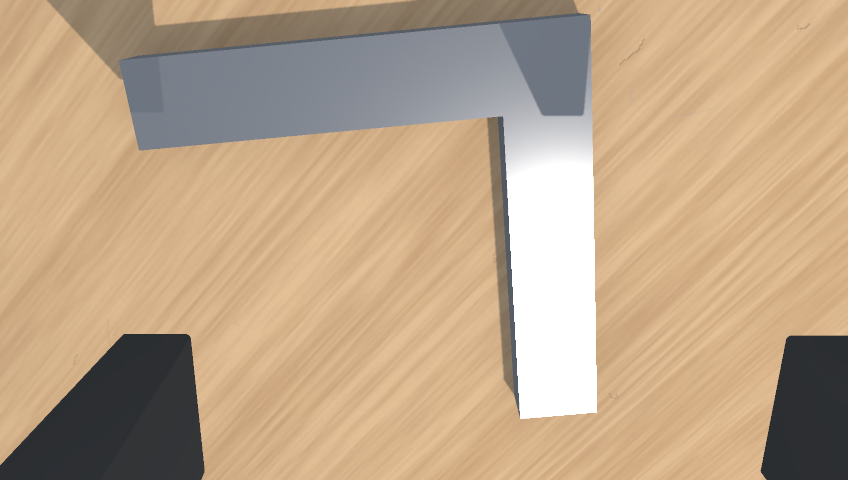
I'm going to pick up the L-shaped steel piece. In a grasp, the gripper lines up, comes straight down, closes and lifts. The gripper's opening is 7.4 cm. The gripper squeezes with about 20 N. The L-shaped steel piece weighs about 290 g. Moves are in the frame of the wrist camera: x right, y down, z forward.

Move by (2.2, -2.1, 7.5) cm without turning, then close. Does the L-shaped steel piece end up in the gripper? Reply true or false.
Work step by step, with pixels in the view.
Open fingertips: (392, 239) and (710, 240)
Their height above the table: 0.7 cm
Way in: clear.
The fingers overlap it by 0.4 cm from their tips.
Width at the pads: 2.0 cm
Once gripped, the pads press on it head-on.
Weight: about 290 g
Center of mass: (447, 165), 3.0 cm horizontally from the middle of where it's gripped
The pads can hold that.
Answer: true
